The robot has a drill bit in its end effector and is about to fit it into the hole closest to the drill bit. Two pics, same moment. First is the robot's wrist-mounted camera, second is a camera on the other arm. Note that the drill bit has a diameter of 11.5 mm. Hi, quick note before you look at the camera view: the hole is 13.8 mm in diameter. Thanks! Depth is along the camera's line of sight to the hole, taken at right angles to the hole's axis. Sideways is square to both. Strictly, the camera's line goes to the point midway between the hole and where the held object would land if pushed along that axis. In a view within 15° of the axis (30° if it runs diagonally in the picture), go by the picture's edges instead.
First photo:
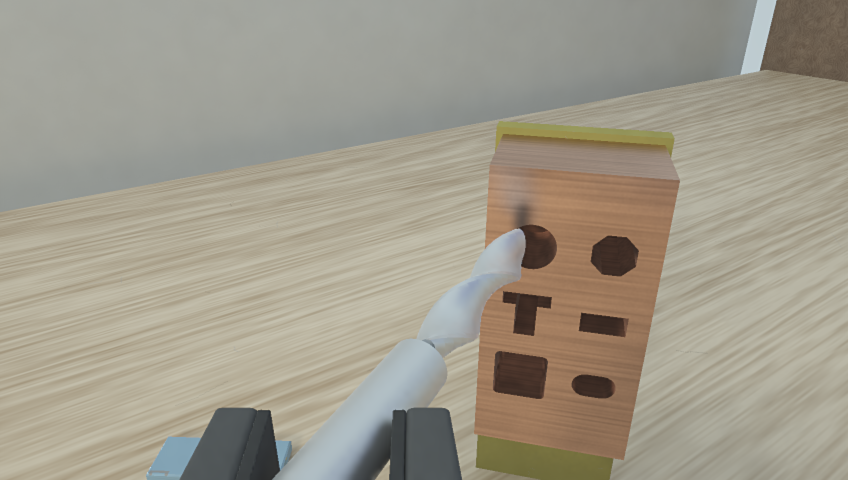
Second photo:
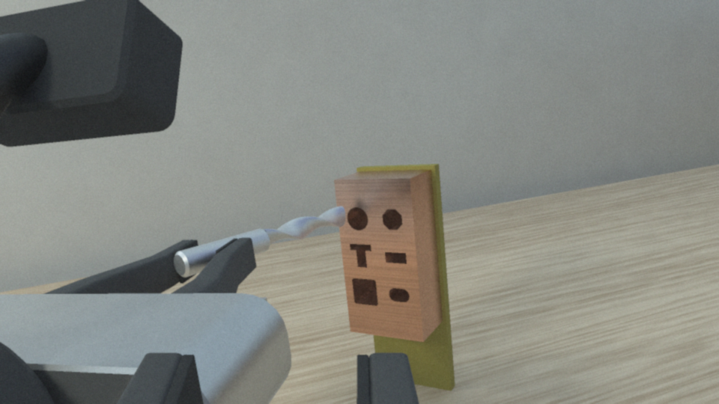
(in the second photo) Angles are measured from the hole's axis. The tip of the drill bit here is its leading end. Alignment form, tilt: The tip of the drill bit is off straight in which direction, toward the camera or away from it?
The tip is off straight by 11° toward the camera.
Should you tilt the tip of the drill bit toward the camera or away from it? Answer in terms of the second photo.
away
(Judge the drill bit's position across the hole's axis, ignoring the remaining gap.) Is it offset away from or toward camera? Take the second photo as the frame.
Away
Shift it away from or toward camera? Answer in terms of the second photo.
Toward
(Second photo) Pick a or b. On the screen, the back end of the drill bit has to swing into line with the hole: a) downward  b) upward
a
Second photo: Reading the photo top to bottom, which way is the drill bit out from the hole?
Toward the top
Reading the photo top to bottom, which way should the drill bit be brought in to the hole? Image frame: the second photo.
Toward the bottom
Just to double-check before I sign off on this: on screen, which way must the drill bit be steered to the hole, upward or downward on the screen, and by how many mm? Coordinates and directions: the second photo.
Downward, 5.2 mm
